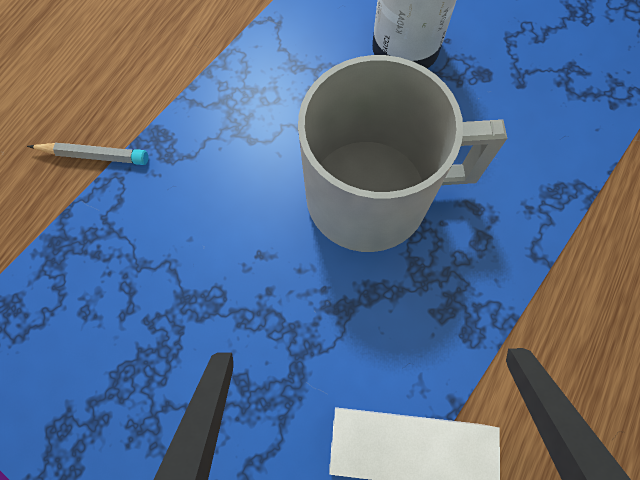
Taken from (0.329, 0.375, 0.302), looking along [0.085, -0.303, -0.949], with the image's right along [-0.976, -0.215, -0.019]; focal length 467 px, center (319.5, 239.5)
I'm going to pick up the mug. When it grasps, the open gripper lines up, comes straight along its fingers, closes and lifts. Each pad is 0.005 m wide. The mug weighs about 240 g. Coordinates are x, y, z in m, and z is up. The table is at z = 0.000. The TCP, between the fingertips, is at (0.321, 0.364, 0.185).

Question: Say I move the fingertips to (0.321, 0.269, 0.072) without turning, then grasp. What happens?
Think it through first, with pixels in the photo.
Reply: Open fingertips: (321, 196) and (446, 194)
Their height above the table: 0.072 m
Way in: clear.
The fingers overlap it by 0.015 m from their tips.
They meet a corner or a slope.
That's too steep for friction to hold.
Answer: It slips out as the fingers close.
